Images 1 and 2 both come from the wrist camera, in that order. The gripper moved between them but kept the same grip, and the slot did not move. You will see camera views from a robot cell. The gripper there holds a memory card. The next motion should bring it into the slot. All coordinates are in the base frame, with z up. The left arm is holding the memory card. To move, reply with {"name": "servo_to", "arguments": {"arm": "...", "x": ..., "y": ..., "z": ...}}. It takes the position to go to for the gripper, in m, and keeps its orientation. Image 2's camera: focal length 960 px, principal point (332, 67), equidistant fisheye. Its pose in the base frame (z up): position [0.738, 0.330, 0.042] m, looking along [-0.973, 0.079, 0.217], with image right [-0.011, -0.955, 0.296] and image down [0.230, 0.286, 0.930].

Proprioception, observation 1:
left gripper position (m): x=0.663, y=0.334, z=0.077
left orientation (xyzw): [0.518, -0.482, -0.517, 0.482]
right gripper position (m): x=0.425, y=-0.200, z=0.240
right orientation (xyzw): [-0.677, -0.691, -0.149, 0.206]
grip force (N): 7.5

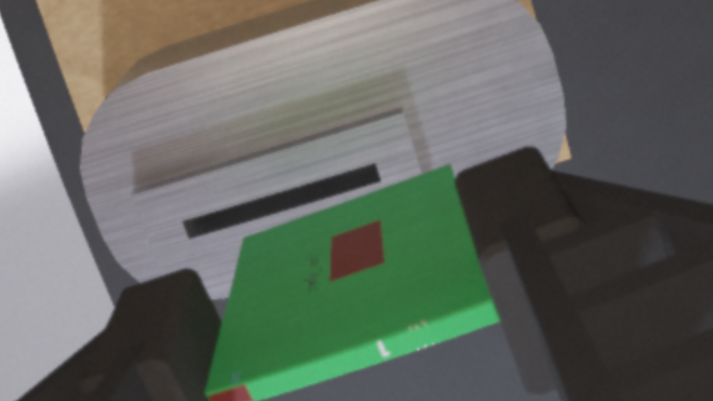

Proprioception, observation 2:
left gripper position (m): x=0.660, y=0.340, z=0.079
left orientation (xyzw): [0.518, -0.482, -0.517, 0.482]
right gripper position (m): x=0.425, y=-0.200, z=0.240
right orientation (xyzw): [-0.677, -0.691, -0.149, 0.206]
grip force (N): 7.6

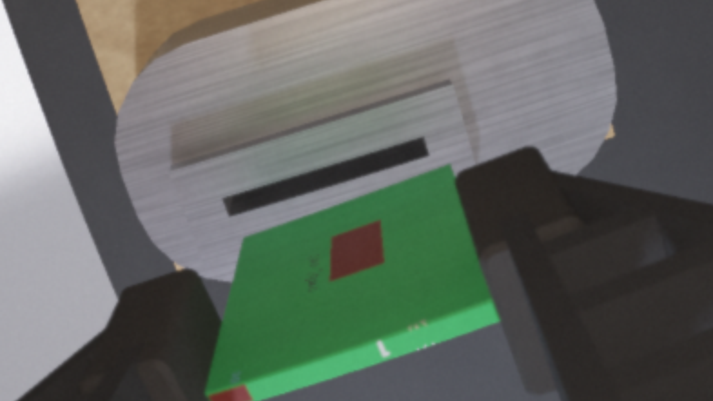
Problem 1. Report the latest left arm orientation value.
[0.518, -0.482, -0.517, 0.482]
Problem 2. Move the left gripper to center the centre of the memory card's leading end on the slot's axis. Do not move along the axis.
{"name": "servo_to", "arguments": {"arm": "left", "x": 0.660, "y": 0.342, "z": 0.077}}
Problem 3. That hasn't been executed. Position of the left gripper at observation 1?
x=0.663, y=0.334, z=0.077
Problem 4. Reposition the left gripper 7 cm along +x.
{"name": "servo_to", "arguments": {"arm": "left", "x": 0.730, "y": 0.340, "z": 0.079}}
